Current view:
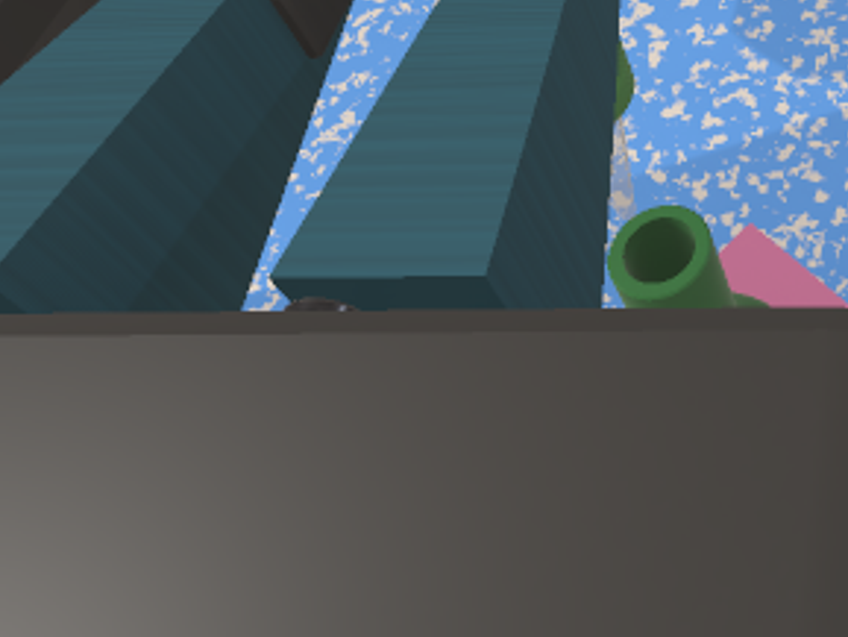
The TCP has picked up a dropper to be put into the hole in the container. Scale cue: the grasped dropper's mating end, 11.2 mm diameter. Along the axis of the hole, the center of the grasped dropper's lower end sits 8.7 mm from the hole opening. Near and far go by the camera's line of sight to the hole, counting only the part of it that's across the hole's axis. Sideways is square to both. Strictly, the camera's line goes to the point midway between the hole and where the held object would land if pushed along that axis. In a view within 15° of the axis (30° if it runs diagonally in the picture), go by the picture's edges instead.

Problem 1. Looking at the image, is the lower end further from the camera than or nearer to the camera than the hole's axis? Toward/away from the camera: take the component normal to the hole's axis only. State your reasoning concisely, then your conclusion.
Lower end at [628, 214], hole at [659, 249]
Gap along the axis ≈ 8.7 mm
Pushed straight in, it lands at [640, 241]
Its miss has a component of 16.0 px further from the camera
Scale that way ≈ 5.28 px/mm
Offset = 16.0 / 5.28 = 3.0 mm
So: further
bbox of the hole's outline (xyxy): [622, 217, 695, 283]
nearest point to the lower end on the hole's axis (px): [647, 222]
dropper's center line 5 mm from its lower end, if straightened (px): [621, 197]
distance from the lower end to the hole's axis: 3.7 mm
